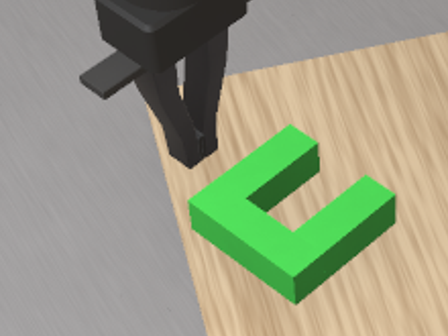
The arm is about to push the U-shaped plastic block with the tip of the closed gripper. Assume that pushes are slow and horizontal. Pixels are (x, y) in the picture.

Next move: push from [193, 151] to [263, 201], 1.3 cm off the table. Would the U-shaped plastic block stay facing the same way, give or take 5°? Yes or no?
Yes
